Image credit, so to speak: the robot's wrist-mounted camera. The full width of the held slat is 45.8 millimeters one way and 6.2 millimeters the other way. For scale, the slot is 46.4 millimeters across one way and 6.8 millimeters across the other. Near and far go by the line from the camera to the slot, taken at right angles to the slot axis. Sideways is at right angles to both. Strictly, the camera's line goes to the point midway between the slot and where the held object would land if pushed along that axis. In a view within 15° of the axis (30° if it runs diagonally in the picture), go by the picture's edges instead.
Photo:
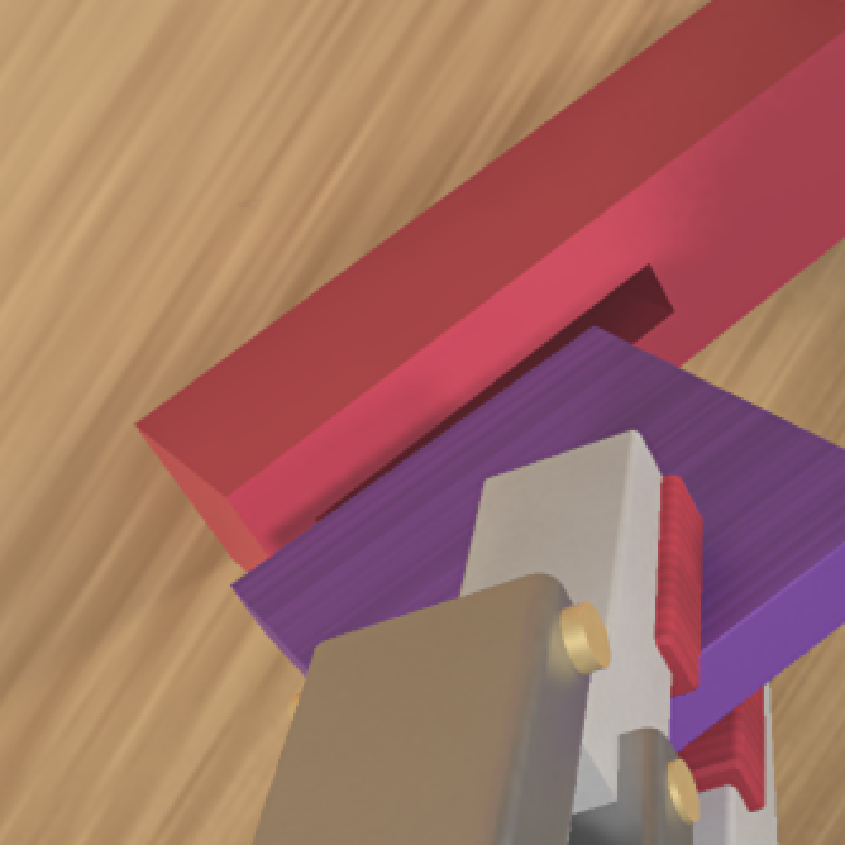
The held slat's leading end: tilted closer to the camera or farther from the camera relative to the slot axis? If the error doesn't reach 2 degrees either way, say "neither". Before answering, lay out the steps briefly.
If it were straight, the held slat would be seen about 30° from end-on
It's seen about 25° from end-on
Its back end leans 30 - 25 = 5° closer to the camera, so its leading end points farther from the camera
Final answer: Farther
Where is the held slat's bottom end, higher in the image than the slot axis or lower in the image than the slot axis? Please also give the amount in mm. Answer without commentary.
Lower, 9.6 mm
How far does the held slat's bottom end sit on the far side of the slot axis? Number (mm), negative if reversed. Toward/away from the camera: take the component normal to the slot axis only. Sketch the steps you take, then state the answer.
Leading end at (430, 475), slot at (500, 411)
Gap along the axis ≈ 9.7 mm
Pushed straight in, it lands at (391, 451)
Its miss has a component of 73.7 px closer to the camera
Scale that way ≈ 8.23 px/mm
Offset = 73.7 / 8.23 = 9.0 mm
Final answer: -9.0
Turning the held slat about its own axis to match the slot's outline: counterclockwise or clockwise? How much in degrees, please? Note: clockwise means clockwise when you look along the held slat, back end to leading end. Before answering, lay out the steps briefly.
Across its leading end, its midline runs from (246, 607) to (606, 349)
Matched to the slot, that would run from (247, 609) to (605, 346)
So it's rolled about 1° clockwise
Final answer: Counterclockwise, 1 degree
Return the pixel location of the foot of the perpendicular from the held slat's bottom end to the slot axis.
(541, 434)
